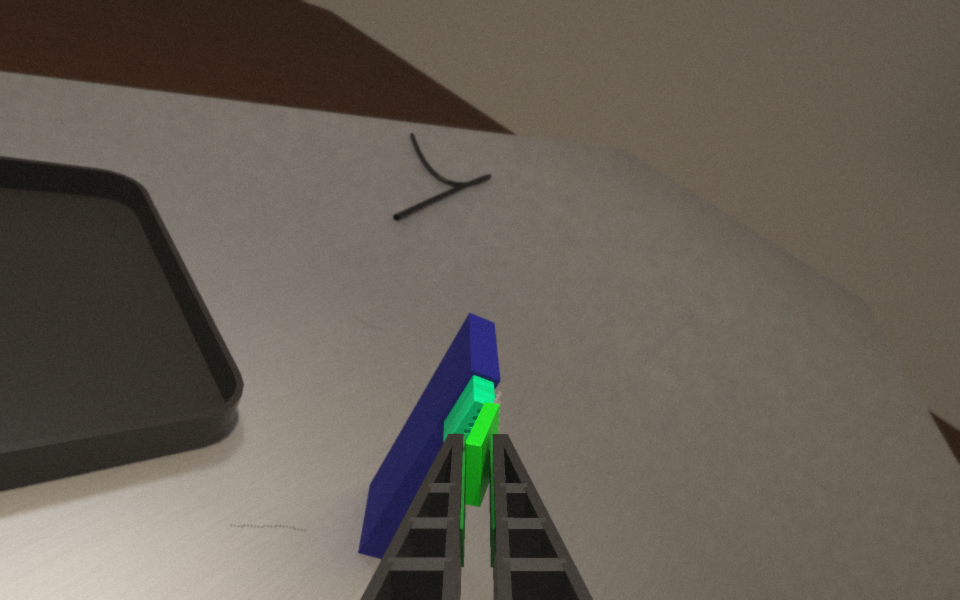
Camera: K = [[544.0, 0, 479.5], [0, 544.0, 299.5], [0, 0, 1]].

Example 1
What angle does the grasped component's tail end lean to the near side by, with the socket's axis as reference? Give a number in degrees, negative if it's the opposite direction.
+11
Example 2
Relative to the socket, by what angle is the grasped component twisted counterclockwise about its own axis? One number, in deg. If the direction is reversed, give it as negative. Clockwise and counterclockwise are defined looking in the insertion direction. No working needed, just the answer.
+27
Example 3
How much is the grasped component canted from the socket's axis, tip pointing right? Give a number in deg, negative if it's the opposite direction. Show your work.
Tip at (498, 414)
20 mm back along its center line: (478, 462)
If it were straight, that would be at (504, 476)
The difference has a component of 25.0 px left
At about 4.5 px/mm, that's 25.0 / 4.5 = 5.6 mm
Its tail end leans asin(5.6 / 20) = 16° that way, so its tip points right
Answer: +16
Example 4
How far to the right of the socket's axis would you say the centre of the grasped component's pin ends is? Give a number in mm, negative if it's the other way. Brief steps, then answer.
Tip at (498, 414), socket at (468, 428)
Gap along the axis ≈ 1.4 mm
Pushed straight in, it lands at (498, 410)
Its miss has a component of 30.2 px right
Scale that way ≈ 3.86 px/mm
Offset = 30.2 / 3.86 = 7.8 mm
Answer: +7.8
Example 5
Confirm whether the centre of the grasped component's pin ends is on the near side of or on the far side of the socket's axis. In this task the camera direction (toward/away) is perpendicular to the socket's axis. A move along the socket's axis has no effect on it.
Near side
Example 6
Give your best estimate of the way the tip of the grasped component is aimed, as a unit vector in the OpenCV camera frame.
[0.25, -0.34, 0.91]
